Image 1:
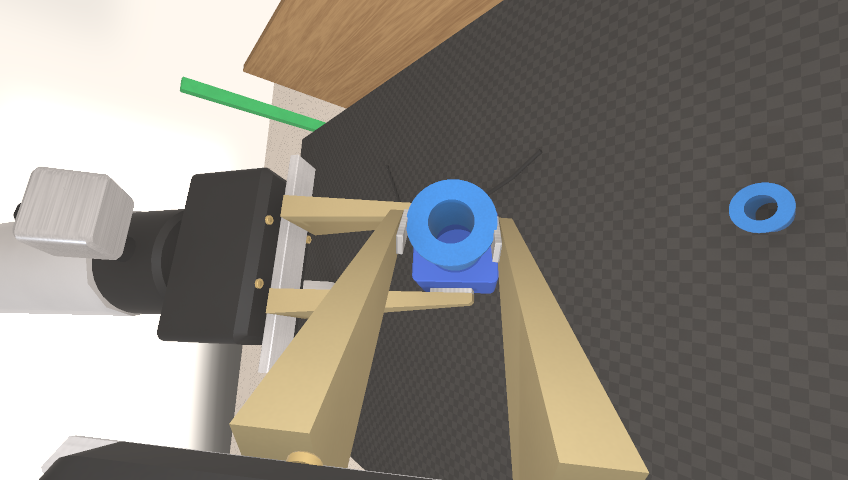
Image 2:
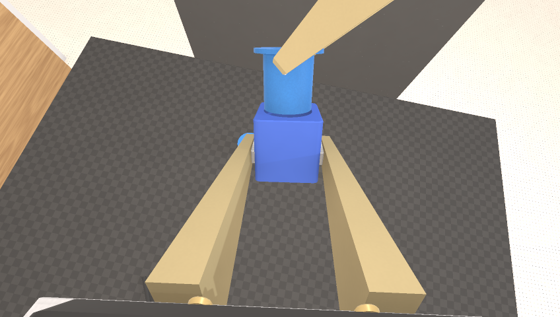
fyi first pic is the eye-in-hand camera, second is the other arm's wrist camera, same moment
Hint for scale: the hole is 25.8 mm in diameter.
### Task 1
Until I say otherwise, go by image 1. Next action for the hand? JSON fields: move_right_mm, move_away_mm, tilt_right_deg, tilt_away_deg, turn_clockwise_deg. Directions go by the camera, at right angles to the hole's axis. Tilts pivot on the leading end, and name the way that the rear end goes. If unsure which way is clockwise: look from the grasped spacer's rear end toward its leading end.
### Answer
{"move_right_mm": -0.1, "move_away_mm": -0.2, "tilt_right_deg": 0, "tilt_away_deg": 0, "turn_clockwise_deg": 0}
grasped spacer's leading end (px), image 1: (455, 242)
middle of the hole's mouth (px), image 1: (455, 244)
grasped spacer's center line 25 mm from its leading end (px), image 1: (451, 224)
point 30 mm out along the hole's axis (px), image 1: (450, 222)
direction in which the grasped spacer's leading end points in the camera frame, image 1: [0.13, 0.28, 0.95]
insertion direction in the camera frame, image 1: [0.13, 0.27, 0.95]
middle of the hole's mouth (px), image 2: (288, 110)
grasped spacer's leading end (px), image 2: (287, 108)
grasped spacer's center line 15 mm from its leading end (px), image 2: (288, 79)
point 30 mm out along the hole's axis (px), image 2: (289, 49)
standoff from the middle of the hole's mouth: 1.2 mm
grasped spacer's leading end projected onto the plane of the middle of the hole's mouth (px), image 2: (287, 110)
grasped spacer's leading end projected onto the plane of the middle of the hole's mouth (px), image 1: (455, 243)
